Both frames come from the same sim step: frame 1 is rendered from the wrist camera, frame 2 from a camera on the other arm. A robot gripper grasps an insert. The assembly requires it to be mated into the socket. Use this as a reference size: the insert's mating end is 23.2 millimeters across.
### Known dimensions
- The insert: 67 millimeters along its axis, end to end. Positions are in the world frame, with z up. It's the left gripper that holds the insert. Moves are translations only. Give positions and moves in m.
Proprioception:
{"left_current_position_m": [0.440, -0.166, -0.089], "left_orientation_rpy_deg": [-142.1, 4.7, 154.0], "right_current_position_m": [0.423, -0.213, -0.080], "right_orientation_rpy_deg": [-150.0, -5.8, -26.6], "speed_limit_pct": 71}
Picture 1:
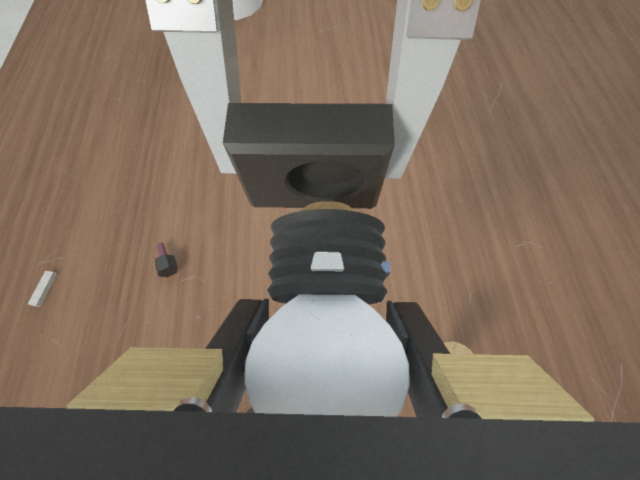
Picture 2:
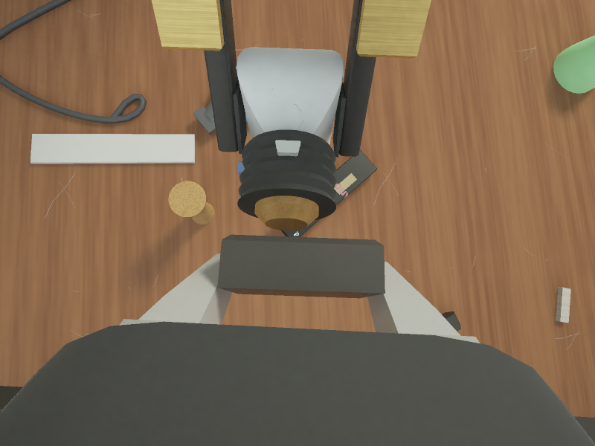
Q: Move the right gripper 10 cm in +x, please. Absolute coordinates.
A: [0.523, -0.213, -0.080]
